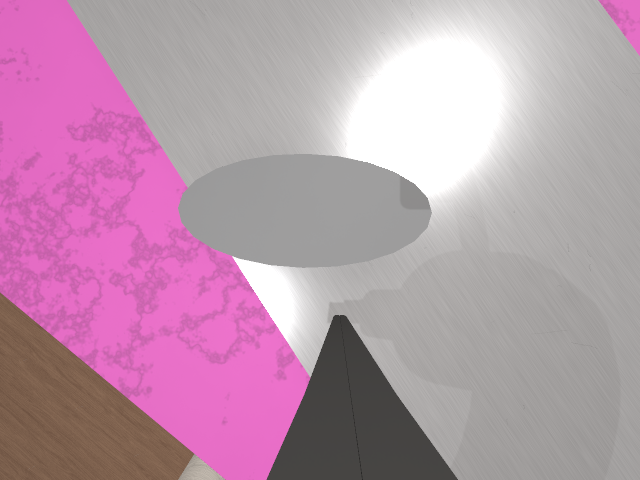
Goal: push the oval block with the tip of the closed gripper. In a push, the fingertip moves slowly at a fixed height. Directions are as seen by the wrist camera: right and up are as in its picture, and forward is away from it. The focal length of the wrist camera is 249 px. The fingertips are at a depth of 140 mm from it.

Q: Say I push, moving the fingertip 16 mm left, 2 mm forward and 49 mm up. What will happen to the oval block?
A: It slides along with almost no turn.

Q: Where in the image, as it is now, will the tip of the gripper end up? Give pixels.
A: (310, 232)
